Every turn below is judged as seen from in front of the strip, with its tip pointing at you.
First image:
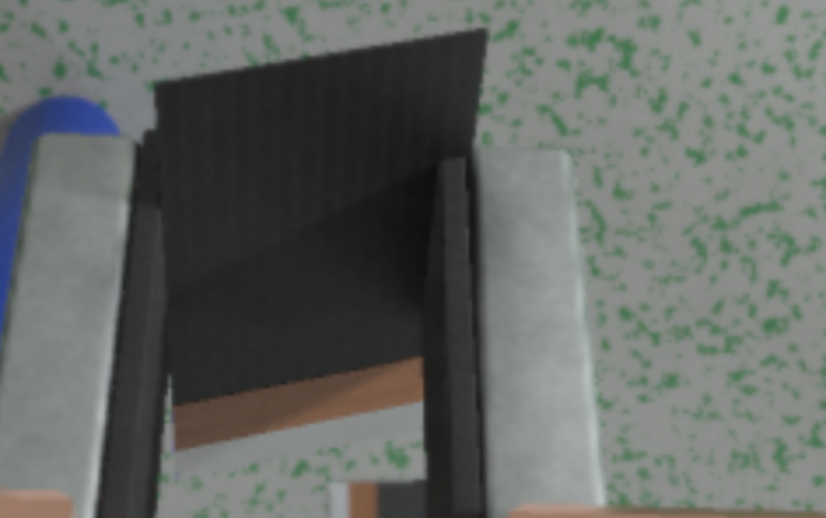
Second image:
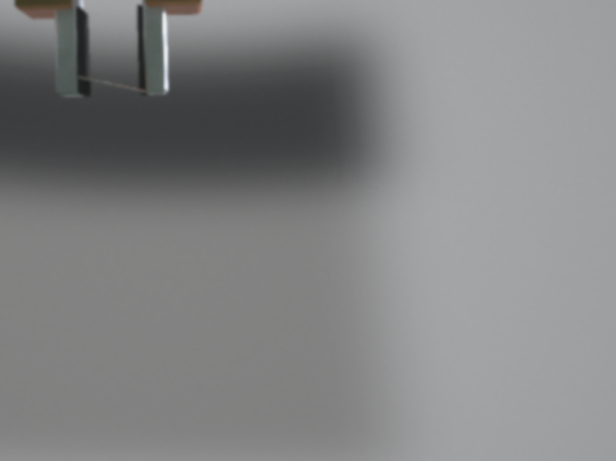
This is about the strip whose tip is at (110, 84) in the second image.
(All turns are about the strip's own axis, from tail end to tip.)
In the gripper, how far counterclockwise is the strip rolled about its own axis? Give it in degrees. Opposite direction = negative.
-14

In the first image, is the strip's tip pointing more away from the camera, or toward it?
away

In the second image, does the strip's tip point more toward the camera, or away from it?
toward
